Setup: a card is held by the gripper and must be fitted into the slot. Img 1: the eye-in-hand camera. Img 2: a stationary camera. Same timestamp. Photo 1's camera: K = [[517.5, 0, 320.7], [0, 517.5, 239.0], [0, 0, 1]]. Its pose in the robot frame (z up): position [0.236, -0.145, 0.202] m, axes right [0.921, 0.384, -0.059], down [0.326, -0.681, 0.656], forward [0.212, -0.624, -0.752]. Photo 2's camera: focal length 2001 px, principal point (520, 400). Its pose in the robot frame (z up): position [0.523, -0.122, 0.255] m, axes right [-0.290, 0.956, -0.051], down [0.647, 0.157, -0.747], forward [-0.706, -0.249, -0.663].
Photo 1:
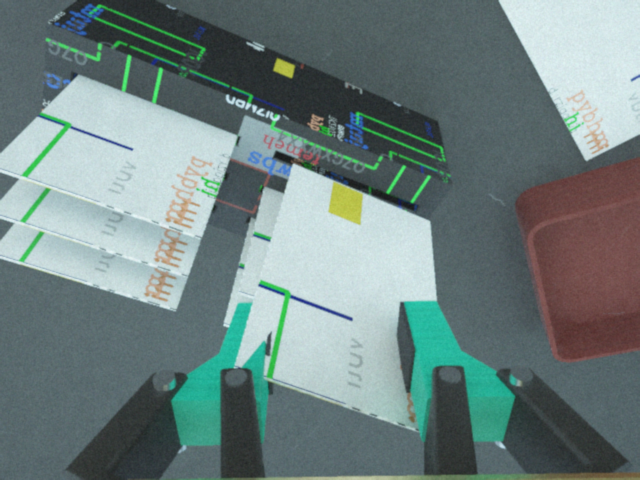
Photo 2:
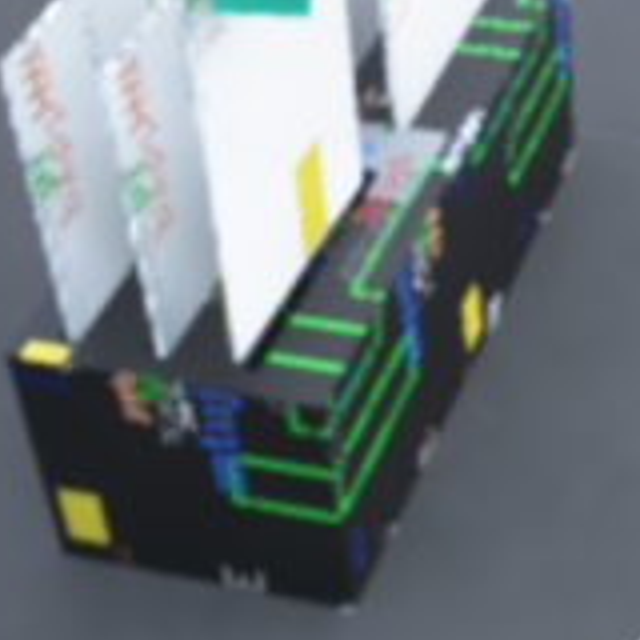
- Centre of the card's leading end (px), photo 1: (362, 193)
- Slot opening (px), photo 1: (348, 183)
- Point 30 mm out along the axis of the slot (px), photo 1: (346, 237)
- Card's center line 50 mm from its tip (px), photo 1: (354, 294)
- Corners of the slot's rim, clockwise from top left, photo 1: (276, 151), (419, 206), (414, 212), (273, 158)
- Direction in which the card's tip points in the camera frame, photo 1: [0.11, -0.64, 0.76]
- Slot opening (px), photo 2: (313, 263)
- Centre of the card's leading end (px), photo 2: (301, 265)
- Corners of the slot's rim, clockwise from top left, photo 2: (361, 169), (377, 171), (258, 369), (240, 366)
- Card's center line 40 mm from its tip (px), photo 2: (275, 52)
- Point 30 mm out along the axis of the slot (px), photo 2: (290, 116)
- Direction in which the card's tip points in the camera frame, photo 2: [0.03, 0.78, 0.62]
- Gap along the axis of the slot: 4.0 mm
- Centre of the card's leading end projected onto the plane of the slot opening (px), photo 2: (304, 283)
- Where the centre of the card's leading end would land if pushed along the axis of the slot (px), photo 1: (362, 187)
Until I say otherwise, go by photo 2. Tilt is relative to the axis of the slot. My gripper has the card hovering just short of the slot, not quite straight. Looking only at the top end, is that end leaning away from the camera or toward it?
Away from the camera.
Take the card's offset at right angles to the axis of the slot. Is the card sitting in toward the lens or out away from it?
in
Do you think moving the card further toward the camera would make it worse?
Yes
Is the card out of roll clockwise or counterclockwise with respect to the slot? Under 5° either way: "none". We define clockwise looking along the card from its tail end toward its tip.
none
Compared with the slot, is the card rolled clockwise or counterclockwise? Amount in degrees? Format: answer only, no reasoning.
0°
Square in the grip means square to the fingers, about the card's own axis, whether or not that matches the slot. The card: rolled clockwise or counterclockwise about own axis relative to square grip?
Clockwise
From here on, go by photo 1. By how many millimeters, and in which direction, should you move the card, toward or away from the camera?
1.8 mm toward the camera
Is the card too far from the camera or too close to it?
Too far from the camera, by 1.8 mm.
